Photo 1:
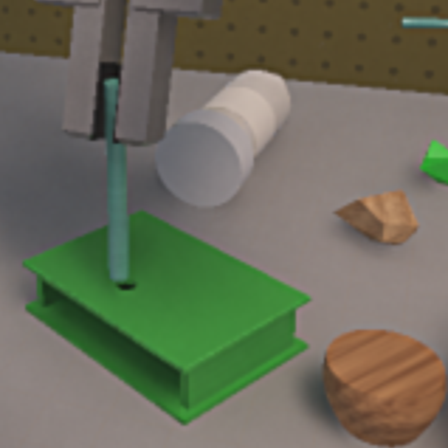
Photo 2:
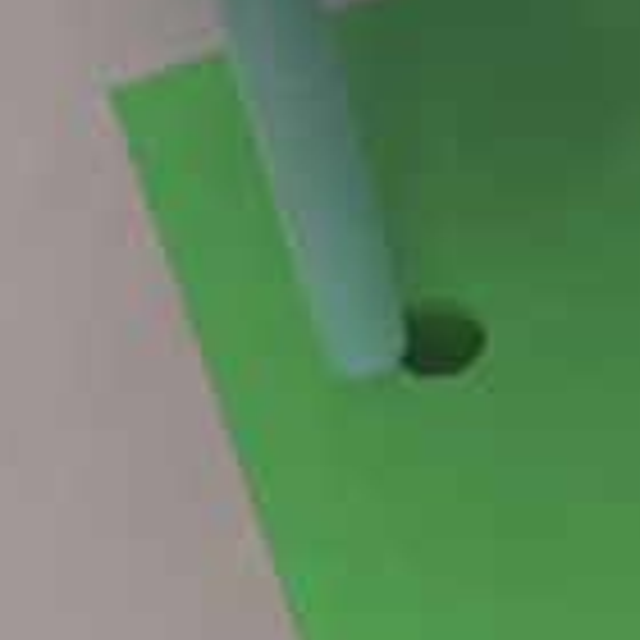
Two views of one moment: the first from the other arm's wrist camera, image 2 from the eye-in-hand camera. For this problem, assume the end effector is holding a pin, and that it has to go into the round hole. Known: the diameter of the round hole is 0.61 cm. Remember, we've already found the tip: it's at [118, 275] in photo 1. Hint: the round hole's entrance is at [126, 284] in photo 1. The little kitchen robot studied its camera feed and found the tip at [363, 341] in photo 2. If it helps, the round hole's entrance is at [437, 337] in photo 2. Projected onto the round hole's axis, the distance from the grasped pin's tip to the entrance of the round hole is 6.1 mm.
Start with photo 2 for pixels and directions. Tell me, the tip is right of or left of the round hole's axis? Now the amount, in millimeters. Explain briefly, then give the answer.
Tip at [363, 341], round hole at [437, 337]
Gap along the axis ≈ 6.1 mm
Pushed straight in, it lands at [377, 394]
Its miss has a component of 71.5 px left
Scale that way ≈ 15.76 px/mm
Offset = 71.5 / 15.76 = 4.5 mm
=> left, 4.5 mm

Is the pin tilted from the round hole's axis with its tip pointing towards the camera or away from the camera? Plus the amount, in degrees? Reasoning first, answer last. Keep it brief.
If it were straight, the pin would be seen about 35° from end-on
It's seen about 35° from end-on
Its rear end leans 35 - 35 = 0°
=> 0°

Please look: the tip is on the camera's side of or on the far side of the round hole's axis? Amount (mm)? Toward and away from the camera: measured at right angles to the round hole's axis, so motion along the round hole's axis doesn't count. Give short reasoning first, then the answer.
Photo 2: tip at [363, 341], round hole at [437, 337]
Photo 1: tip at [118, 275], round hole at [126, 284]
Let g be the gap along the axis, d the offset away from photo 2's camera, and s the offset to the right in photo 2
s ≈ -4.5 mm
In photo 2 it looks 0.7 mm out along the axis: 0.57 g + 0.82 d + 0.02 s = 0.7
In photo 1 it looks 2.4 mm out along the axis: 0.84 g + 0.44 d + 0.3 s = 2.4
Solving: g = 6.2 mm, d = -3.4 mm
=> camera's side, 3.4 mm

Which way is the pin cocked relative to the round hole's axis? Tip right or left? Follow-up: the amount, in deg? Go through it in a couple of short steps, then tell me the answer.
Tip at [363, 341]
20 mm back along its center line: [306, 133]
If it were straight, that would be at [306, 133]
The difference has a component of 0.0 px right
At about 18.89 px/mm, that's 0.0 / 18.89 = 0.0 mm
Its rear end leans asin(0.0 / 20) = 0° that way
=> 0°
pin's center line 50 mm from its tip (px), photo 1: [115, 108]
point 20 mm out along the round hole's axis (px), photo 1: [125, 222]
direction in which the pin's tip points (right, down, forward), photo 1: [0.04, 0.94, 0.35]
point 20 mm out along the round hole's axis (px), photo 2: [394, 140]
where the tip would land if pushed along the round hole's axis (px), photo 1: [119, 294]

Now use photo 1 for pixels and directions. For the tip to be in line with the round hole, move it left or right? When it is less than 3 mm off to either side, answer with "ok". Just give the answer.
ok
